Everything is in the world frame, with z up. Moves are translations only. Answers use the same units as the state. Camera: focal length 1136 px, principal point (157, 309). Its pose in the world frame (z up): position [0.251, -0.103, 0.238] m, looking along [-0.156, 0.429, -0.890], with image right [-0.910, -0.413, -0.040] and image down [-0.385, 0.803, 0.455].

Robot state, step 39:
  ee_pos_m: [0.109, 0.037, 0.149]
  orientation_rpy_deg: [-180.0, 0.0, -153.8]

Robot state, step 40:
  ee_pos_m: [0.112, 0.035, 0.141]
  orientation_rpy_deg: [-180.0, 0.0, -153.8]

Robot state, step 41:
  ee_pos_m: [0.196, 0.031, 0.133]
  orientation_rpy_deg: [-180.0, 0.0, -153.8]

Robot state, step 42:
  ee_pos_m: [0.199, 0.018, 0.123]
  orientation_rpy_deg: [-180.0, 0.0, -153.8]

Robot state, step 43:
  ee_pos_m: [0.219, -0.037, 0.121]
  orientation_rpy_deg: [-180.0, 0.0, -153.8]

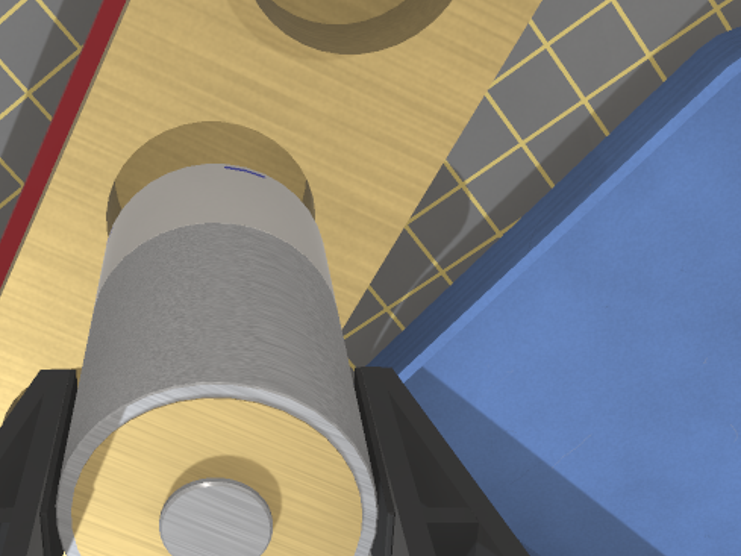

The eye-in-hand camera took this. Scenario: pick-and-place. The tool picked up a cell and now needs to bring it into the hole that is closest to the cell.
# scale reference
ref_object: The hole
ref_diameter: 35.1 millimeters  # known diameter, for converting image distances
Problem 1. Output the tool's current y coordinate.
-0.037 m
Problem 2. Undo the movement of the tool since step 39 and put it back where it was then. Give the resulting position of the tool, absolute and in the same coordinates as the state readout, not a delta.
[0.109, 0.037, 0.149]
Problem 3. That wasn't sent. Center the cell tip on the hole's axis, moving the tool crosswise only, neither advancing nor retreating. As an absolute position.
[0.219, -0.035, 0.121]
